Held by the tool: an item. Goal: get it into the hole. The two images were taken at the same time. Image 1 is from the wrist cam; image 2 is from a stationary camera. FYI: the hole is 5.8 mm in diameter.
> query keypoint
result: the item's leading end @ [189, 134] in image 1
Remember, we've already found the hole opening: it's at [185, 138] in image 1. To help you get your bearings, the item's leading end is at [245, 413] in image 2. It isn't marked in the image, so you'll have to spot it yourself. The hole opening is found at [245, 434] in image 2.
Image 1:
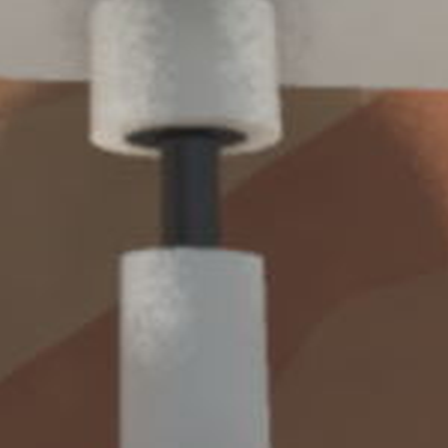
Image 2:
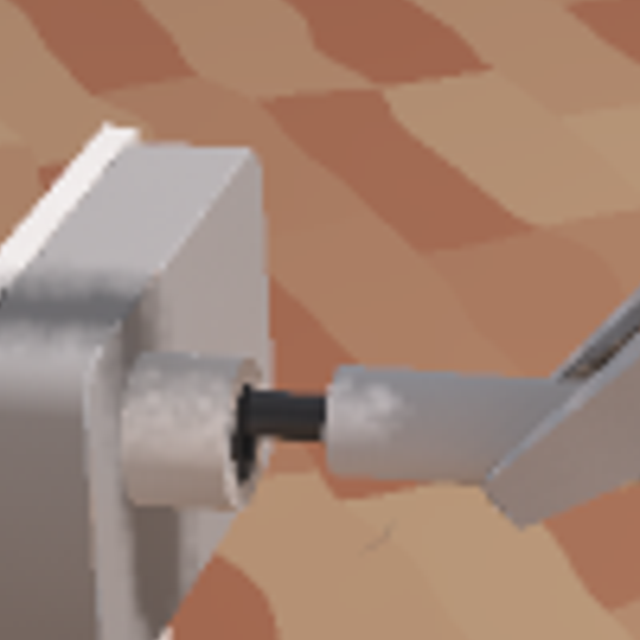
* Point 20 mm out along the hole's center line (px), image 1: [193, 368]
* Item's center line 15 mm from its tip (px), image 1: [192, 306]
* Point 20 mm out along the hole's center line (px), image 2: [417, 446]
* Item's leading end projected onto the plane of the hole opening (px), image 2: [243, 412]
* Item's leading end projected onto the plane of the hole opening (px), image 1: [189, 132]
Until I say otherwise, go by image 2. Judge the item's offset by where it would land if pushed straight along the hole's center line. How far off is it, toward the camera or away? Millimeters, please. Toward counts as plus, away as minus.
+1.2 mm
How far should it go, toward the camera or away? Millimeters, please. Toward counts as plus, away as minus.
-1.2 mm
